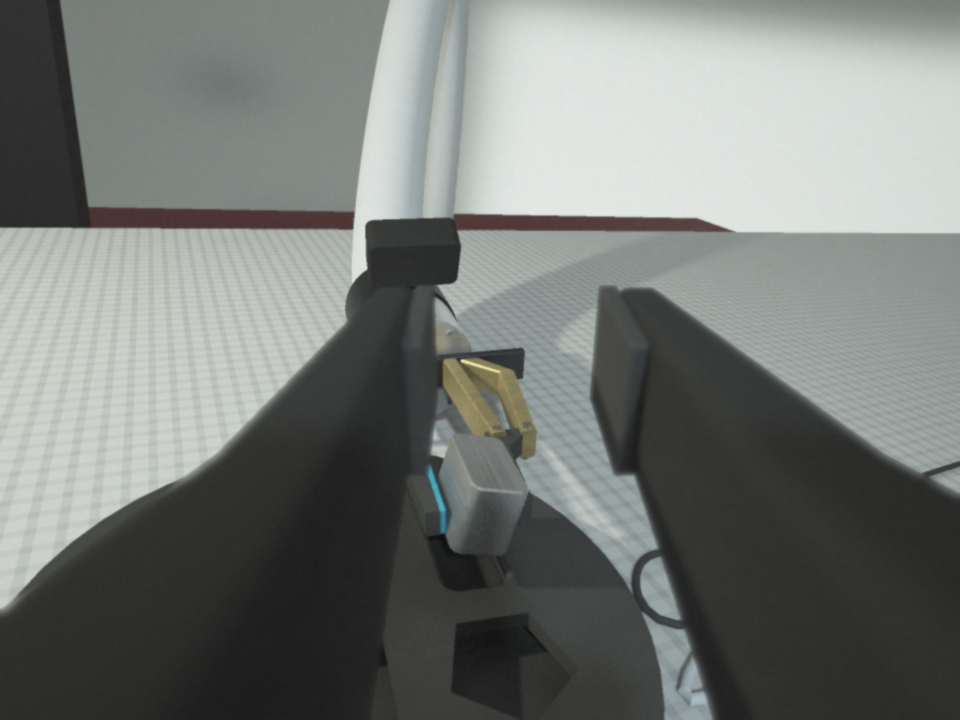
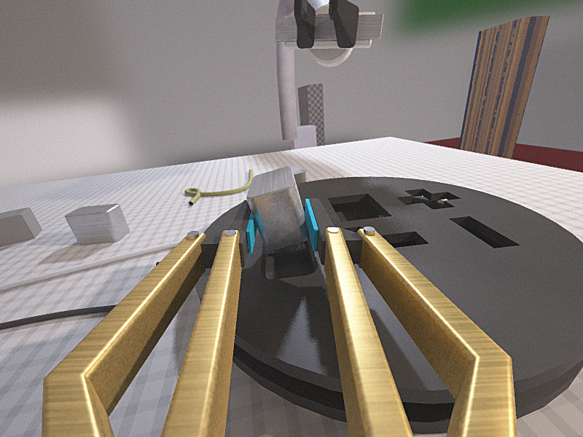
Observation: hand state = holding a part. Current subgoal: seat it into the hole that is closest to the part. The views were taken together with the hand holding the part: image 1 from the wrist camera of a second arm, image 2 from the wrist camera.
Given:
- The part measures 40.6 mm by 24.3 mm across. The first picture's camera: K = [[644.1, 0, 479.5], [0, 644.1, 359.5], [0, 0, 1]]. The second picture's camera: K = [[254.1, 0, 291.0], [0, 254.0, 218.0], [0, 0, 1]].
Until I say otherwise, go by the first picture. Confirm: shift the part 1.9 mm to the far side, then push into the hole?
No. Swing the part's tail end 10° left and 4° to the near side, pivoting on its lower end. Then make that move, and slide it straight in.
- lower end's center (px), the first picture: [467, 522]
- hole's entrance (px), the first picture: [465, 548]
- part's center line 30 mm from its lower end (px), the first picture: [488, 462]
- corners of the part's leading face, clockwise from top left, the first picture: [432, 492], [480, 496], [506, 556], [452, 553]
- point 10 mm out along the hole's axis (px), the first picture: [467, 529]
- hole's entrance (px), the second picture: [287, 252]
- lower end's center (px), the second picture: [286, 229]
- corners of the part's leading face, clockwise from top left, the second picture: [269, 219], [302, 210], [309, 240], [266, 252]
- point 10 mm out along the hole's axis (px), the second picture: [285, 238]
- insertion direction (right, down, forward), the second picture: [0.09, 0.90, 0.42]
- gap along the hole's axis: 15.2 mm
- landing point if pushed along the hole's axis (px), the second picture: [289, 251]
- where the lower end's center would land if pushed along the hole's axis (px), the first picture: [463, 551]
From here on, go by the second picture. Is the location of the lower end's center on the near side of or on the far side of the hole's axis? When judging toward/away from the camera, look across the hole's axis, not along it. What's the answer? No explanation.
far side
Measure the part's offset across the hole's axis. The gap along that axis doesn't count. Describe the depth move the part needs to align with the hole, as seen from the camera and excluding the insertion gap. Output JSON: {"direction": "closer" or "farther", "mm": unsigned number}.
{"direction": "closer", "mm": 1.6}
